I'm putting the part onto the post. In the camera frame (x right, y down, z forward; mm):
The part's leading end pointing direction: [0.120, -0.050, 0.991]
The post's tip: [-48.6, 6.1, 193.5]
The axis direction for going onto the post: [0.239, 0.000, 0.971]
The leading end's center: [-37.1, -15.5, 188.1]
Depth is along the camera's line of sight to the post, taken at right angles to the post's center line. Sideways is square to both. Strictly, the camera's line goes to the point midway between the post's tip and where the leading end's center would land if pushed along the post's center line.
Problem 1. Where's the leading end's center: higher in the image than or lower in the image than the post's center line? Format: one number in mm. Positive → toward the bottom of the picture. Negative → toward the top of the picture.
-22.3
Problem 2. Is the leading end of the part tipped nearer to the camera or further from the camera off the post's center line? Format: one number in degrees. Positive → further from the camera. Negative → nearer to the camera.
7
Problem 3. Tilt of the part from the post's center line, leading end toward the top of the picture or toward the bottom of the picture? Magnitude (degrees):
up, 2 deg
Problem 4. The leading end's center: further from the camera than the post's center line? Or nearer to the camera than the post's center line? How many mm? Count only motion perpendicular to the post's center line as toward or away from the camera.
nearer, 11.2 mm
